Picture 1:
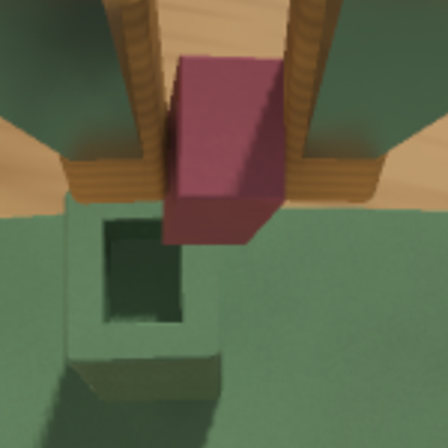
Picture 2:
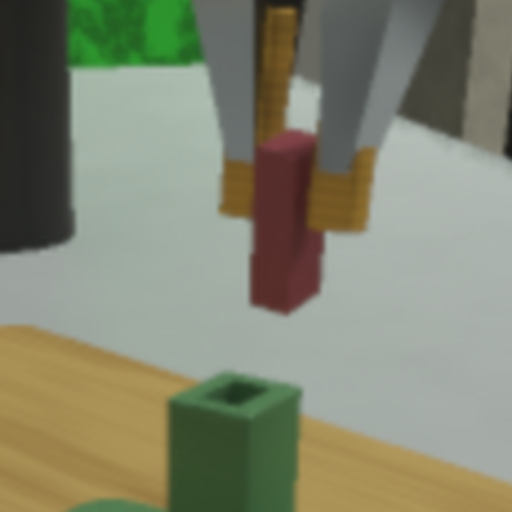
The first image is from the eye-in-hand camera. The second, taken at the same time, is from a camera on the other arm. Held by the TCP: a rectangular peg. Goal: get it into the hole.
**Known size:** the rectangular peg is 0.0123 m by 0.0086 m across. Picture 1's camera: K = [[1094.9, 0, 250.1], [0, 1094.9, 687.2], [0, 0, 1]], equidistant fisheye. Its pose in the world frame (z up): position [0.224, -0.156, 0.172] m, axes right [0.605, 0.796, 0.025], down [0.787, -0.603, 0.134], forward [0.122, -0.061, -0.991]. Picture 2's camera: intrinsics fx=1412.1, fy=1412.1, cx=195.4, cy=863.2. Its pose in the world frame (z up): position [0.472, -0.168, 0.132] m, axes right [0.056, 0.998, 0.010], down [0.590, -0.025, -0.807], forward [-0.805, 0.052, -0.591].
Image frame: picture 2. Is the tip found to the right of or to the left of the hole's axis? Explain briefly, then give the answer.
Tip at (284, 299), hole at (235, 392)
Gap along the axis ≈ 17.9 mm
Pushed straight in, it lands at (280, 394)
Its miss has a component of 45.4 px to the right
Scale that way ≈ 5.05 px/mm
Offset = 45.4 / 5.05 = 9.0 mm
So: Right

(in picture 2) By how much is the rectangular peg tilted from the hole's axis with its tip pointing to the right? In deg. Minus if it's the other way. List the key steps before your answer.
Tip at (284, 299)
20 mm back along its center line: (291, 190)
If it were straight, that would be at (290, 185)
The difference has a component of 1.2 px to the right
At about 5.53 px/mm, that's 1.2 / 5.53 = 0.2 mm
Its rear end leans asin(0.2 / 20) = 1° that way, so its tip points to the left
So: -1

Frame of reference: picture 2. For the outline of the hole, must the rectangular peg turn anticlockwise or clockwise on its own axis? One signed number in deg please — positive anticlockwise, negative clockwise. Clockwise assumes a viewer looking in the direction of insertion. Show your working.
Across its tip, its midline runs from (265, 293) to (304, 305)
Matched to the hole, that would run from (265, 294) to (304, 305)
So it's rolled about 1° clockwise
So: 1

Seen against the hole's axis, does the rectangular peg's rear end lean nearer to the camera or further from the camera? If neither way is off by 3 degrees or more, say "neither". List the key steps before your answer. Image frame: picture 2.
If it were straight, the rectangular peg would be seen about 76° from end-on
It's seen about 66° from end-on
Its rear end leans 76 - 66 = 10° nearer to the camera, so its tip points further from the camera
So: Nearer
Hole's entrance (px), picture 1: (141, 270)
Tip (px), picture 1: (204, 188)
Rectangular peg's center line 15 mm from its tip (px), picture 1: (217, 159)
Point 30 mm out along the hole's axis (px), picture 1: (118, 194)
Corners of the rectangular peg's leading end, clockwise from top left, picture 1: (163, 132), (245, 134), (245, 245), (162, 244)
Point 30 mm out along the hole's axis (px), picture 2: (239, 230)
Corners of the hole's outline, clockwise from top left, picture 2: (197, 397), (232, 379), (272, 388), (238, 406)
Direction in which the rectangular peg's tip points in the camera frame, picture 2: [-0.01, 0.70, 0.72]
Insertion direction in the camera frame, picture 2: [-0.01, 0.81, 0.59]
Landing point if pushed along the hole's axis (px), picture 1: (206, 234)

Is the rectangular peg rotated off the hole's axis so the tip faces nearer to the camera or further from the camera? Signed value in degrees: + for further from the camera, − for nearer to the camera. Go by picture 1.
9

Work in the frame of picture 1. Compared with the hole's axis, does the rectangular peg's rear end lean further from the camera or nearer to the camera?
Nearer
